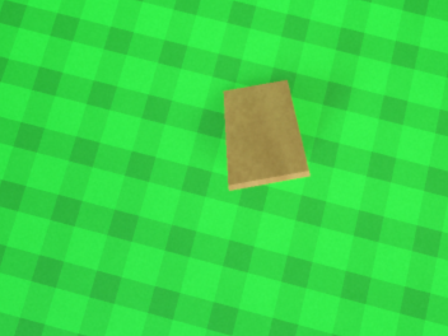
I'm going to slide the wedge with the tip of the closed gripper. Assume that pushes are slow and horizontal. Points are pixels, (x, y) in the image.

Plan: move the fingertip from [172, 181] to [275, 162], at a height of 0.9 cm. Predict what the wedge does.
It slides, and turns counterclockwise by about 45° (seen from above).
